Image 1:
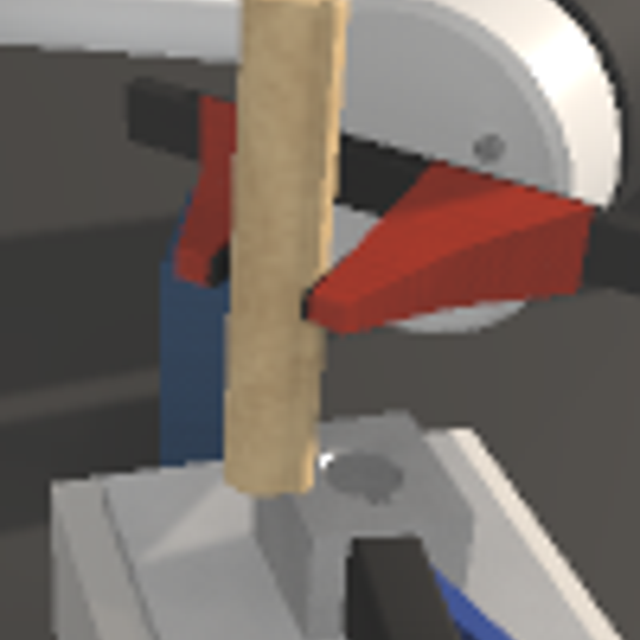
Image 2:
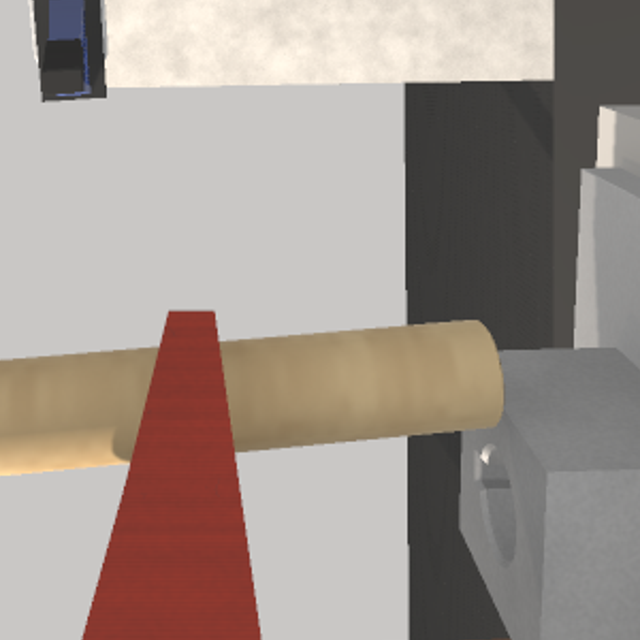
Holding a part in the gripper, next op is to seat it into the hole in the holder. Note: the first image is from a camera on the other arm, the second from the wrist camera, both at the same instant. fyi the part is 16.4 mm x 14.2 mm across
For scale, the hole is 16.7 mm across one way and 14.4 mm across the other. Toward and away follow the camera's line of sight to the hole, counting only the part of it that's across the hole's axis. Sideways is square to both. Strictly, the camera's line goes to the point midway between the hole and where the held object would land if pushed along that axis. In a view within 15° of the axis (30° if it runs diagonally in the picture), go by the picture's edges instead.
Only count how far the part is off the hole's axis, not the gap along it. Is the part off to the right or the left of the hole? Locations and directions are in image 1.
It's off to the left.
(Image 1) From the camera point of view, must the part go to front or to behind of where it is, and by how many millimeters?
To behind, 7.0 mm
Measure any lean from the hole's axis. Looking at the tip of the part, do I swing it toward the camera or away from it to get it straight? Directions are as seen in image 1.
Away
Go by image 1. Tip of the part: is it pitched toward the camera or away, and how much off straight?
Toward, 4.7°
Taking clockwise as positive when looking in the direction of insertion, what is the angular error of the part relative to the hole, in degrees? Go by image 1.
-42.2°
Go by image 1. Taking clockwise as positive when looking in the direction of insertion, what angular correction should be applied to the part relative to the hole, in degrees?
42.2°
